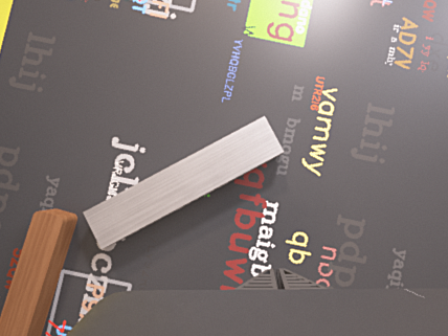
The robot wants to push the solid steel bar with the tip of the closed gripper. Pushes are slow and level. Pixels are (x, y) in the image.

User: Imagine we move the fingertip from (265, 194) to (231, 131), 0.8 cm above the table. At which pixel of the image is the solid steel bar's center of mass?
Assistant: (187, 181)

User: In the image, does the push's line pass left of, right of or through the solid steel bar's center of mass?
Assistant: Right of it

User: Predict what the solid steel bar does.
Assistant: It slides, and turns counterclockwise by about 25° (seen from above).
